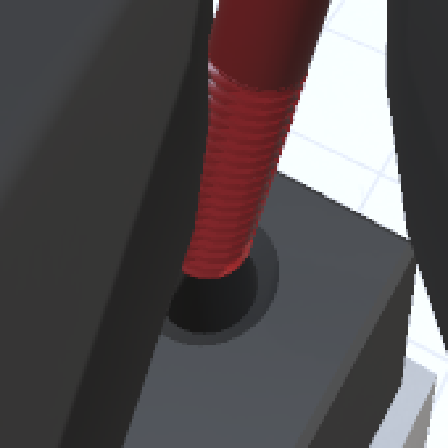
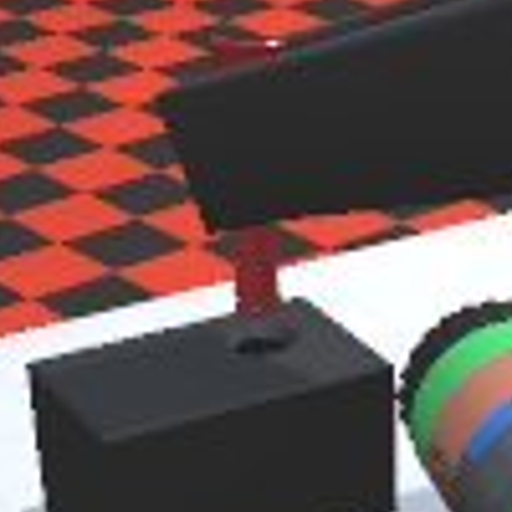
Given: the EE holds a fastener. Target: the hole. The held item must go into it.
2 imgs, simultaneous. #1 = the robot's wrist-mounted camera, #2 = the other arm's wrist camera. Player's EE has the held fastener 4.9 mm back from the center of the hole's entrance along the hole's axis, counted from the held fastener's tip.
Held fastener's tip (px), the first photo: (203, 239)
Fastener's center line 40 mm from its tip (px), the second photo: (248, 59)
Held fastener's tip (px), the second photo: (257, 310)

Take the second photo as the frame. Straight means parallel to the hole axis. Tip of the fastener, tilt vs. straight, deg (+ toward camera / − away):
15°

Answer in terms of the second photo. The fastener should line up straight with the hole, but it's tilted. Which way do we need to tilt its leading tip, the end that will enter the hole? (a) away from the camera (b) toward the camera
a
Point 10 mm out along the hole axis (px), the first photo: (199, 209)

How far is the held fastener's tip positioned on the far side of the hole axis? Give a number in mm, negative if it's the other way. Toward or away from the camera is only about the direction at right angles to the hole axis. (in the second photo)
0.2
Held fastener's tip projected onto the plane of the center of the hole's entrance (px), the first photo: (206, 269)
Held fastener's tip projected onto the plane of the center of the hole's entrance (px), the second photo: (259, 337)
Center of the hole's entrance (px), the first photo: (206, 272)
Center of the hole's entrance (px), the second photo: (260, 338)

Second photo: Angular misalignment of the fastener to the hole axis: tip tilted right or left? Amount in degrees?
Left, 1 deg

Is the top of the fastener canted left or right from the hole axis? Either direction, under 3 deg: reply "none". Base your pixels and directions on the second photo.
none
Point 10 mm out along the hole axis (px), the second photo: (257, 282)
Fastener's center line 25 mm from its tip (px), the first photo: (268, 22)

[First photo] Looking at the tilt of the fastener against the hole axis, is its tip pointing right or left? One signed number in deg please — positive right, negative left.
-14

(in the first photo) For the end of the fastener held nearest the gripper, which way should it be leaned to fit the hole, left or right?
left

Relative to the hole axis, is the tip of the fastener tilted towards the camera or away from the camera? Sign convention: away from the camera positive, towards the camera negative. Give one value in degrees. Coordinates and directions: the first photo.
-5

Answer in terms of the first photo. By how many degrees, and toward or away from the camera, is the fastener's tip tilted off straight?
5 degrees, toward the camera.
